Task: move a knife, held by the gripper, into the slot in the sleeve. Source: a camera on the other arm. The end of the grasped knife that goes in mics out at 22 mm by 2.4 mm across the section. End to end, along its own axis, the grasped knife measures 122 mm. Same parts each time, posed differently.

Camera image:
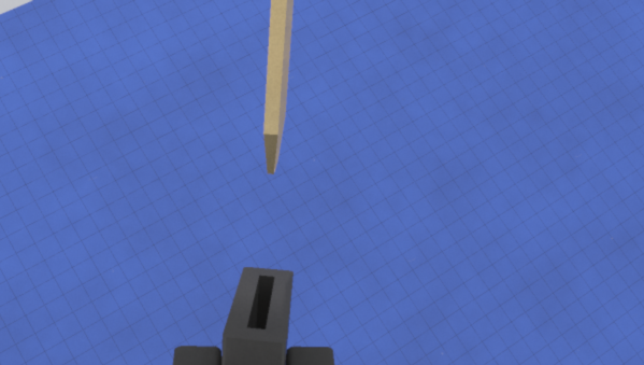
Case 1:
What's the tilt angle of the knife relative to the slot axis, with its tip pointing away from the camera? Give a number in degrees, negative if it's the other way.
0.0

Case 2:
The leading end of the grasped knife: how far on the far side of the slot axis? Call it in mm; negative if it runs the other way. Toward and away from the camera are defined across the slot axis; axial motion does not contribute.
3.6

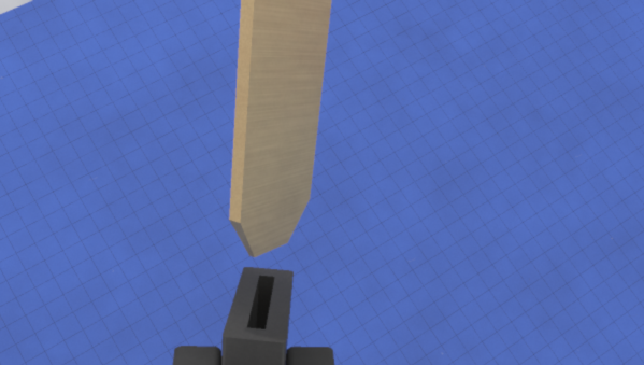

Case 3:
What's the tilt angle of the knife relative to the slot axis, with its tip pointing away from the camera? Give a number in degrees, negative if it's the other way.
-0.6

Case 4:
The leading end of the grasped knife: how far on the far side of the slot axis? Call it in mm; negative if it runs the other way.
-2.6

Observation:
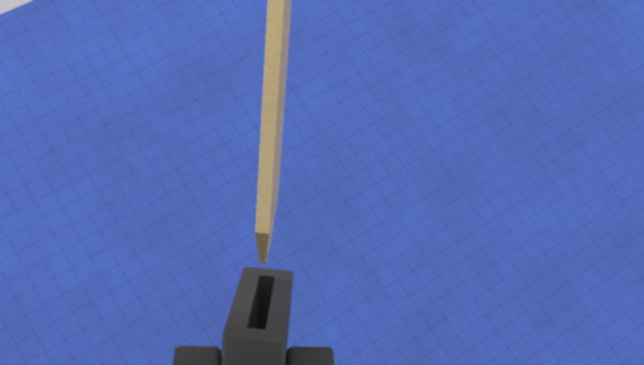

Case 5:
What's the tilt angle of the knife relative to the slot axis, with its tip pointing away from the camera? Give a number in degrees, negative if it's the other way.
0.0

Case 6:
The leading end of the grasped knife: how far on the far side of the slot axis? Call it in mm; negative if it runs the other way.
0.0

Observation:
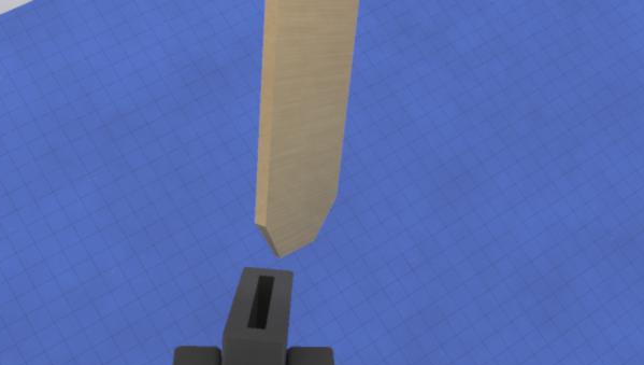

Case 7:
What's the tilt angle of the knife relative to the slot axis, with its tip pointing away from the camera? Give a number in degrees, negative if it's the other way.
3.2

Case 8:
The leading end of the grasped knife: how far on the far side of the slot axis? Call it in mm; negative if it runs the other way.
-1.0

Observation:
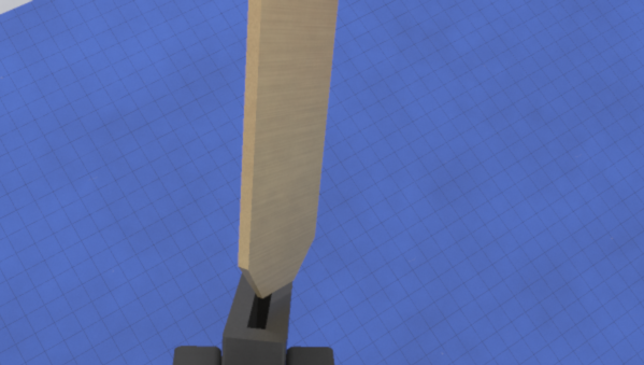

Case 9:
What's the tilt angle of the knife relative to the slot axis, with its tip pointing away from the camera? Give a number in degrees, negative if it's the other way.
0.9

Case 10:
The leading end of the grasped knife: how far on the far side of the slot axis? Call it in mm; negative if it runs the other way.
-0.4

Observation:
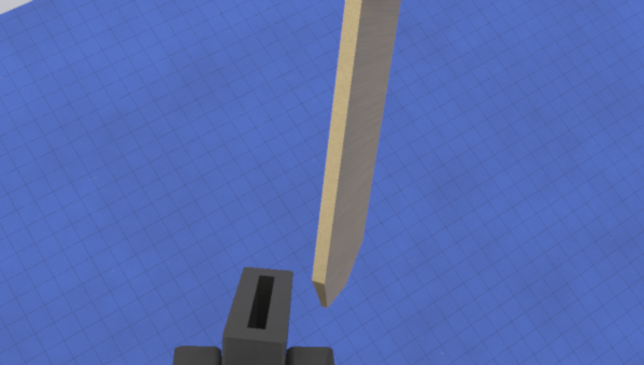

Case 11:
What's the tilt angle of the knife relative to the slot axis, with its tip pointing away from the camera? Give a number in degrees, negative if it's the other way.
3.2

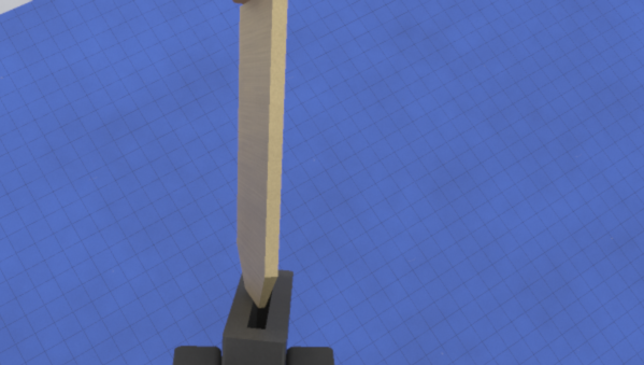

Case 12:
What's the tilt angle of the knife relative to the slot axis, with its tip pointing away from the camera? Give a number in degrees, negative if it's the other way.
-5.7

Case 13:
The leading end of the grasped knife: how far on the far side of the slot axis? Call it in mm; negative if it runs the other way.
-1.2

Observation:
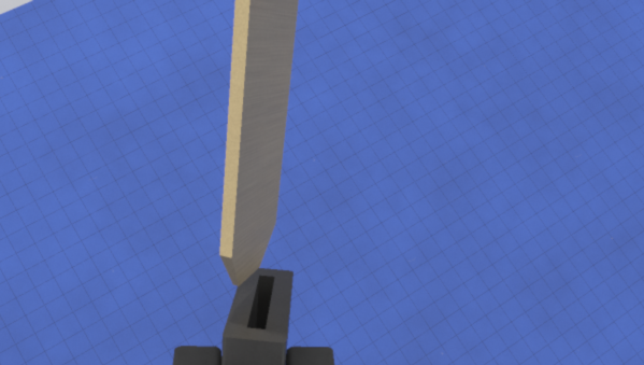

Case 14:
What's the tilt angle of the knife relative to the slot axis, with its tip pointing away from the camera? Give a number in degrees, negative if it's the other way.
0.1

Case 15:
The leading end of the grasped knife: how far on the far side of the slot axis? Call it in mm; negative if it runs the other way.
1.1
